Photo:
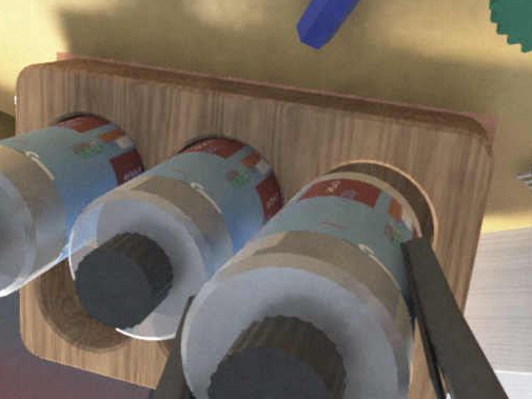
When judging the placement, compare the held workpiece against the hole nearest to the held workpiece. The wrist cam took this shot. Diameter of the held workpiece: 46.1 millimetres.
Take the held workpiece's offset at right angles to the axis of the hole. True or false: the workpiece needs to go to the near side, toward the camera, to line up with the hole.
False
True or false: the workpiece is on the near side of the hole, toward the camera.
True
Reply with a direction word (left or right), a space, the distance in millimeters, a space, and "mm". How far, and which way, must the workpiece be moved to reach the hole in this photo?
right 3.2 mm
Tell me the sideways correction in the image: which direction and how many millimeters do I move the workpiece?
Right, 3.2 mm
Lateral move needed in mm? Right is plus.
3.2 mm
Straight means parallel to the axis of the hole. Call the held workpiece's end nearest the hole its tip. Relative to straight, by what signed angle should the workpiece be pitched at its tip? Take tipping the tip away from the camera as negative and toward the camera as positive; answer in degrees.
+4°
